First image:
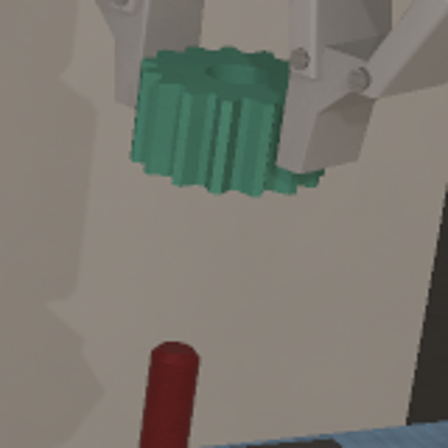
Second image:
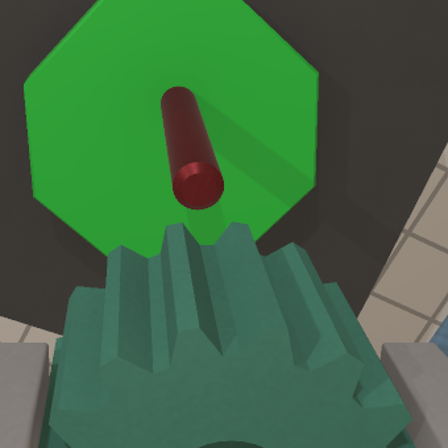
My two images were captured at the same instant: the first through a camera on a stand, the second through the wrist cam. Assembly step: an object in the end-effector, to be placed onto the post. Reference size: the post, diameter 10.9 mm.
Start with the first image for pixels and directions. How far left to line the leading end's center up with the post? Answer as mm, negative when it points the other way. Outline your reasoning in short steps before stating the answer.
Leading end at (226, 164), post at (176, 348)
Gap along the axis ≈ 43.4 mm
Pushed straight on, it lands at (200, 350)
Its miss has a component of 23.8 px right
Scale that way ≈ 4.64 px/mm
Offset = 23.8 / 4.64 = 5.1 mm
So: 5.1
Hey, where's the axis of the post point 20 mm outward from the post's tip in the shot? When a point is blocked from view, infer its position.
(187, 263)
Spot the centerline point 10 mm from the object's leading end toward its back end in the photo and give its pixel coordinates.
(232, 119)
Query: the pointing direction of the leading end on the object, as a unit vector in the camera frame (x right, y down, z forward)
[-0.05, 0.92, 0.39]
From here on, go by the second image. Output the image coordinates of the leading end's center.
(205, 356)
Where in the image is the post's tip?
(199, 189)
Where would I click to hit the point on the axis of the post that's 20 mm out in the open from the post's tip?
(211, 241)
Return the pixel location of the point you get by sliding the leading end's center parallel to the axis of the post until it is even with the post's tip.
(180, 205)
